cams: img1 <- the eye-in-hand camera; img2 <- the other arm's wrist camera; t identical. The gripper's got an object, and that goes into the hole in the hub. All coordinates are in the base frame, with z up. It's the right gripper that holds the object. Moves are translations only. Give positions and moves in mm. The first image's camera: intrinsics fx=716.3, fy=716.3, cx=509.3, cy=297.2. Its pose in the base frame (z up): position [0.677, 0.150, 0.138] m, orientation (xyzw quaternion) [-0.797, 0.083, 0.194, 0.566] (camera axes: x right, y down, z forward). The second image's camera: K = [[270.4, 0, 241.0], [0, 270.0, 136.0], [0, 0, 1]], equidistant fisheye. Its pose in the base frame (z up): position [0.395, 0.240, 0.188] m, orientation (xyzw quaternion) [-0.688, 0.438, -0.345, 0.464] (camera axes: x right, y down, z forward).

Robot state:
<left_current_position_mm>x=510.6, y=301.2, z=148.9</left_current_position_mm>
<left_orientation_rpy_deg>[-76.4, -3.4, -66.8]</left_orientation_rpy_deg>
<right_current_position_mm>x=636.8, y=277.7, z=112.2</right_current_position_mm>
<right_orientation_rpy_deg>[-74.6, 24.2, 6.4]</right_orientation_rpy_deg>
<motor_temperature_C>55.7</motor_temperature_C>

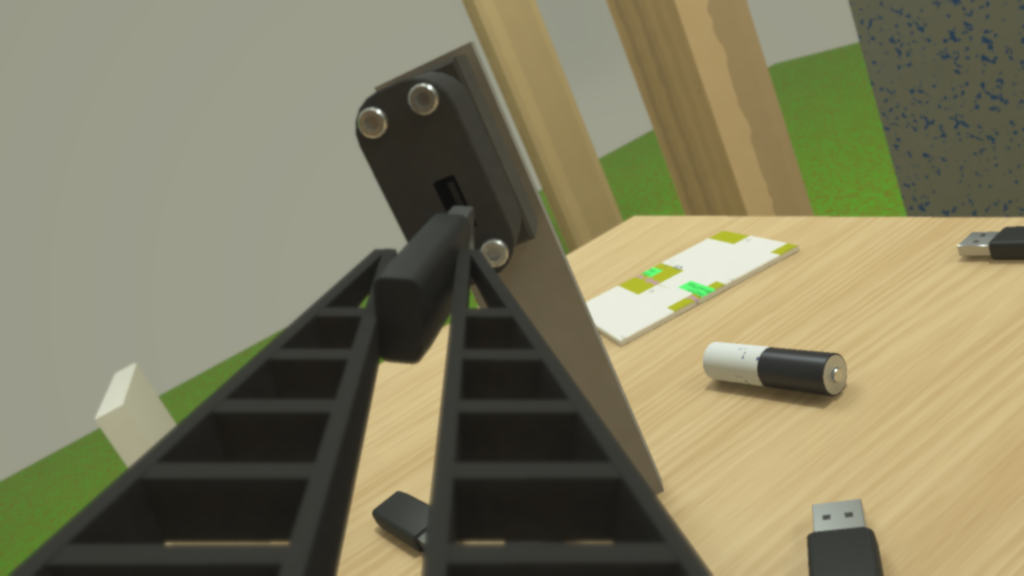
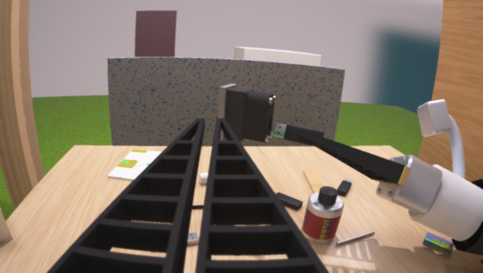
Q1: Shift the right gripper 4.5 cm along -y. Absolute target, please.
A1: x=636.8, y=232.7, z=112.2
